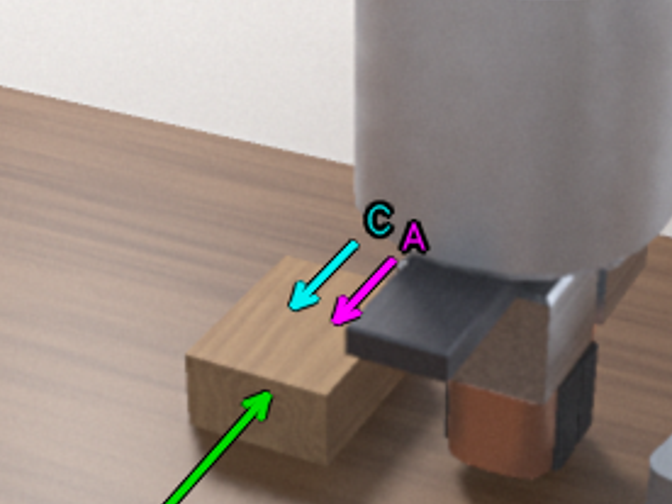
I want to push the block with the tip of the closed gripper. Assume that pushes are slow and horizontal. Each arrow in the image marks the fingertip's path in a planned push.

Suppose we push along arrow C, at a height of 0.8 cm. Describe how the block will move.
It slides, and turns counterclockwise by about 15° (seen from above).
